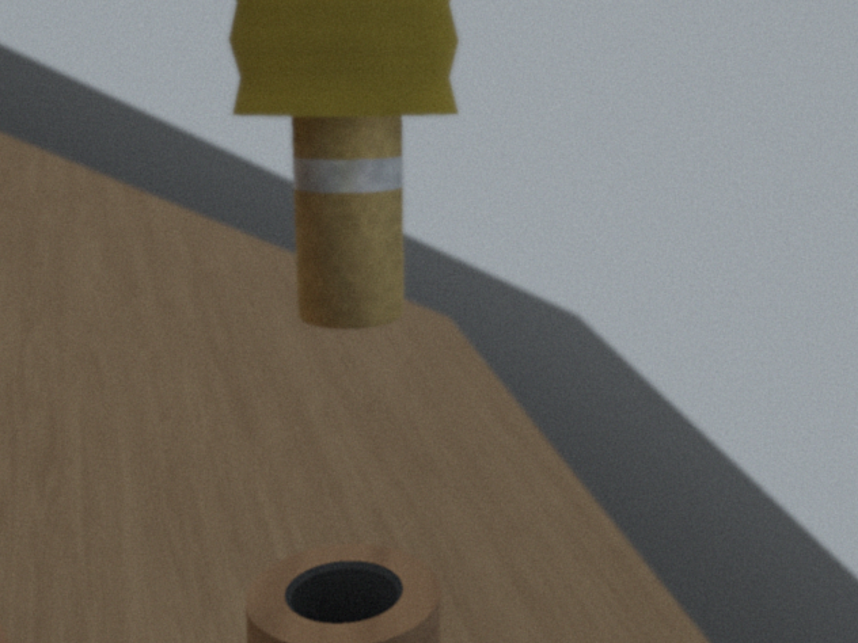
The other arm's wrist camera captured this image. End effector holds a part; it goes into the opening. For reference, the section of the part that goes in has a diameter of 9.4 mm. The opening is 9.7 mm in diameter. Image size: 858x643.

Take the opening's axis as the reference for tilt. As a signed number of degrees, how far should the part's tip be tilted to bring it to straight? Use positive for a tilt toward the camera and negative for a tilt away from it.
+4°

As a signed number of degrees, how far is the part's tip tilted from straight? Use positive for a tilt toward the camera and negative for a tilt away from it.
-4°
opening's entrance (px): (344, 589)
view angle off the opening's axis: 61 degrees
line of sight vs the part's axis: 75 degrees
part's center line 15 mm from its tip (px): (347, 147)
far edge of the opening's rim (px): (344, 563)
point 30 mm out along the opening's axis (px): (339, 263)

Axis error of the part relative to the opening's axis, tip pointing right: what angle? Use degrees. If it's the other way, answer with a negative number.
1

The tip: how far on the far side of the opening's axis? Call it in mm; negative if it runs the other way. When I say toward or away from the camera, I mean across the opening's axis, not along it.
1.4

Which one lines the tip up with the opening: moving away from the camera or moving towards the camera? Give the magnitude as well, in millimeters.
1.4 mm towards
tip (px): (351, 315)
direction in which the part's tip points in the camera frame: [0.00, 0.98, 0.17]
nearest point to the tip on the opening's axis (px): (340, 318)
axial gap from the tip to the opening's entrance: 25.1 mm
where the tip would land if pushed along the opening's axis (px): (354, 581)
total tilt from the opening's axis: 4 degrees
